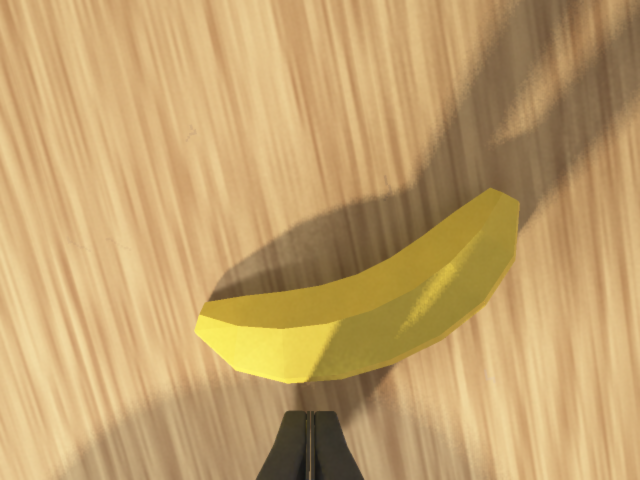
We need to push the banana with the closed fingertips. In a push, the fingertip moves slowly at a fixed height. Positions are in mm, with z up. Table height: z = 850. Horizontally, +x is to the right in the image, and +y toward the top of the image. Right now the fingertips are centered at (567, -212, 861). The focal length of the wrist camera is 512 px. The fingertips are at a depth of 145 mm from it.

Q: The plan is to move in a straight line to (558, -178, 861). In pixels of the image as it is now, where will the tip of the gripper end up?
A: (278, 324)

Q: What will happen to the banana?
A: It slides, and turns clockwise by about 30° (seen from above).

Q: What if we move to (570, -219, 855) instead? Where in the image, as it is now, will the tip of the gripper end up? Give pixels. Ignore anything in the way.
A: (322, 447)

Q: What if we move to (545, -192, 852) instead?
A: (235, 359)

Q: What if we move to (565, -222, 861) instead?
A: (304, 469)
